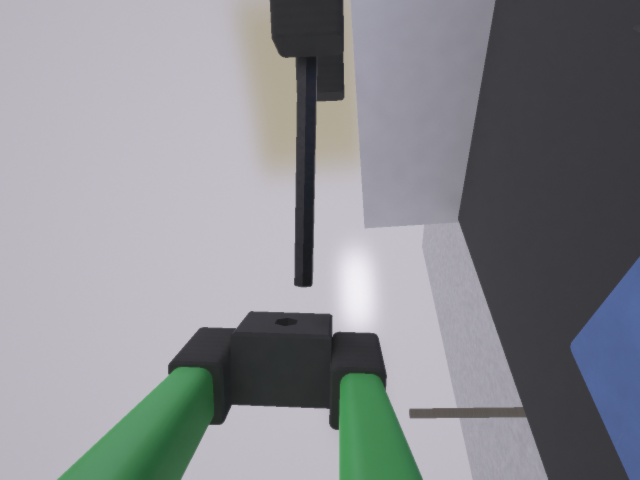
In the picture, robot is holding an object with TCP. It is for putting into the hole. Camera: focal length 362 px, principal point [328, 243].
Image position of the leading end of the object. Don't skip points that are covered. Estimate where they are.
[303, 285]

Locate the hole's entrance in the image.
[286, 321]

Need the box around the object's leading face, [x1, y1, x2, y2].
[294, 283, 312, 287]

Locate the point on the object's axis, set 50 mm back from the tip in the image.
[307, 69]

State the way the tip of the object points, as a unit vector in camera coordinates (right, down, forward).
[-0.02, 0.99, 0.12]

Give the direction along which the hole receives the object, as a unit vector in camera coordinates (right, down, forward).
[-0.02, 0.99, 0.13]

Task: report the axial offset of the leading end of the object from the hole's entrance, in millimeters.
7 mm

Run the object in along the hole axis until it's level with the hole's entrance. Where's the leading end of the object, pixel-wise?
[303, 313]

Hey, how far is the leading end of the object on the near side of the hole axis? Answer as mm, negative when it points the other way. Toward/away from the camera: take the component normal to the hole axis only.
-6

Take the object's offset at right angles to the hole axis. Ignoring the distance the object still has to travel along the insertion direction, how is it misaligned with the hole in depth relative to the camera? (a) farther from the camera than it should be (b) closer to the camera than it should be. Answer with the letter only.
a

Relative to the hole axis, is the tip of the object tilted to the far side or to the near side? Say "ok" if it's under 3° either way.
ok

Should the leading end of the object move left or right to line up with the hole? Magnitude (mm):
Left, 4 mm

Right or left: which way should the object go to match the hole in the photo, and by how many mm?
Left, 4 mm

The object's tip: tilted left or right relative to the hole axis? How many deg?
0°
